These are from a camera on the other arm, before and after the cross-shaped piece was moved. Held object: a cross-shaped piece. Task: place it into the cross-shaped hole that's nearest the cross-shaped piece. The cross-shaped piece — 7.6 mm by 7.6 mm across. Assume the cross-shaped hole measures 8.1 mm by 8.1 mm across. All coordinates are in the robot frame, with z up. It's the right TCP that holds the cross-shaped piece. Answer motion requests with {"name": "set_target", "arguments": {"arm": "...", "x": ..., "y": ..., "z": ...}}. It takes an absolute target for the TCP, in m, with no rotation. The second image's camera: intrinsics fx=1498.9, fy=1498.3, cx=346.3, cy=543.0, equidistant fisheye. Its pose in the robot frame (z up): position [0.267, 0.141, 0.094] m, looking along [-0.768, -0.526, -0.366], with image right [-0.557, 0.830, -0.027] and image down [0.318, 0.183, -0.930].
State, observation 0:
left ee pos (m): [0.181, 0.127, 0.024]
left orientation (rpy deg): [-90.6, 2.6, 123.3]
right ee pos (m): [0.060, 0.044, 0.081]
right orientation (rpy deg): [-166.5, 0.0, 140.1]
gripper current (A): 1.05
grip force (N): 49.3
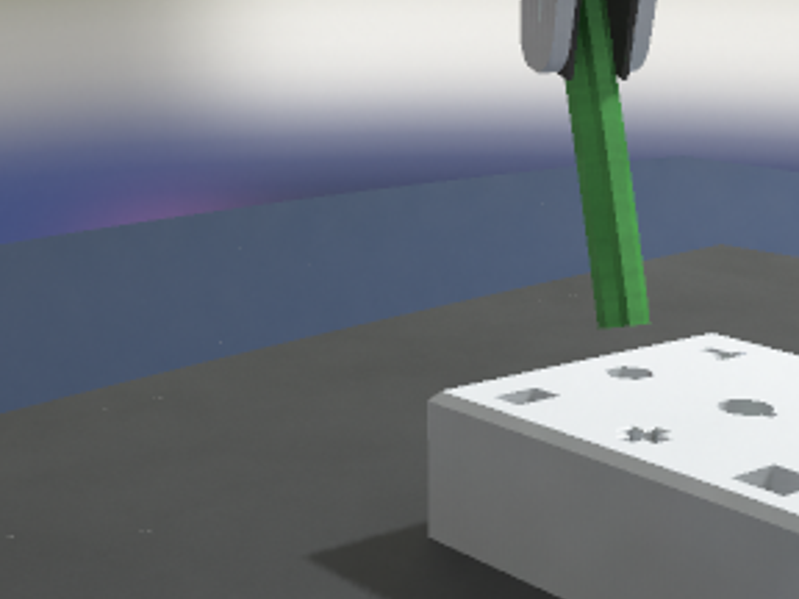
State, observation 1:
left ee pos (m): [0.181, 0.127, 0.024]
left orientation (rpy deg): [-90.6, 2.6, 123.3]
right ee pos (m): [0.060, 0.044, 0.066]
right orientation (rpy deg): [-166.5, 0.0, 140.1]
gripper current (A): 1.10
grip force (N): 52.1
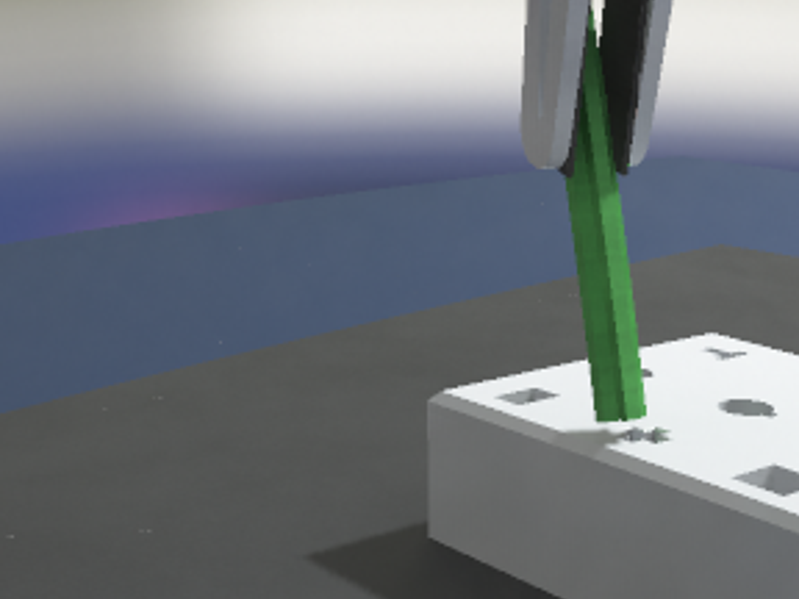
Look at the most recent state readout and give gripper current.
1.10 A
